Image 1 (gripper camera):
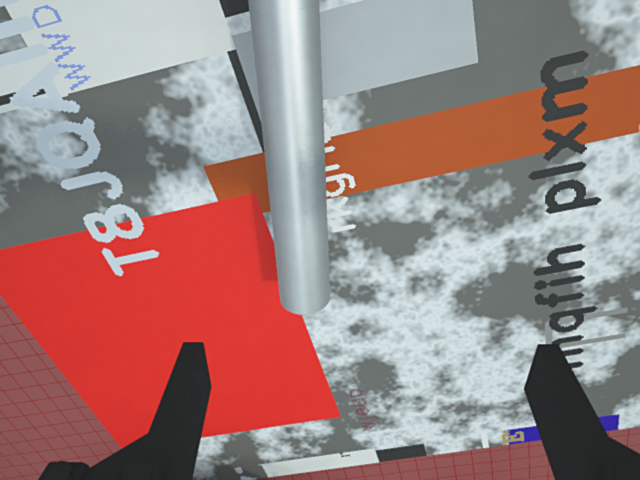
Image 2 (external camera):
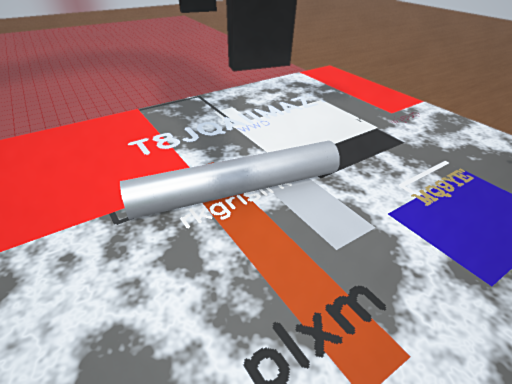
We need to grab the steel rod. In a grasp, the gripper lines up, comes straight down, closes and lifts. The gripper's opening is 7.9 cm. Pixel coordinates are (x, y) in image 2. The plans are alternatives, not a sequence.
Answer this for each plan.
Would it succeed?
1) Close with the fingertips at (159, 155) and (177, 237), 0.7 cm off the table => Yes.
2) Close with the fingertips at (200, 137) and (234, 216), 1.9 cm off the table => No.
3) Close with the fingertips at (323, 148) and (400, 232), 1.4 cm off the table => No.
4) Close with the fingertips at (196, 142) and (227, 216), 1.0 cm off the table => Yes.
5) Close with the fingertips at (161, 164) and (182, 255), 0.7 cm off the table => Yes.
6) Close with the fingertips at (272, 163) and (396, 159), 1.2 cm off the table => No.
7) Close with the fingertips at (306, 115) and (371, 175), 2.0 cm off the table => No.
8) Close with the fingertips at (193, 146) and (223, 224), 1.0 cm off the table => Yes.
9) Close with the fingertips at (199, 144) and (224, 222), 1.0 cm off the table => Yes.
